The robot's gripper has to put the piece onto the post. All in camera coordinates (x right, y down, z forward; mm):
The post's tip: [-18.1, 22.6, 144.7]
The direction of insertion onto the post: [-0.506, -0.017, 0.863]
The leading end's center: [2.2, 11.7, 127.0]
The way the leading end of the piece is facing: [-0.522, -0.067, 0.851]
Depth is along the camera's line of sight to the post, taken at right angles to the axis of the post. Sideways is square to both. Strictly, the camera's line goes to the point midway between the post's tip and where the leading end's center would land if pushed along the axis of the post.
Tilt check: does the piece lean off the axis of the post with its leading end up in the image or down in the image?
up
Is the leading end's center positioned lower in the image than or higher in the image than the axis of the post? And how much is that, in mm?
13.4 mm higher
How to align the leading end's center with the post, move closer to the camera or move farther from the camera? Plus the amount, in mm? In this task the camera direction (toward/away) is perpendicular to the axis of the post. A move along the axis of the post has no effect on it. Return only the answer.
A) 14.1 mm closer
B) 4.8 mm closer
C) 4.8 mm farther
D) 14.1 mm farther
B
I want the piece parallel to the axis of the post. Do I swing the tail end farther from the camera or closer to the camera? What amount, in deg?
1.9° closer
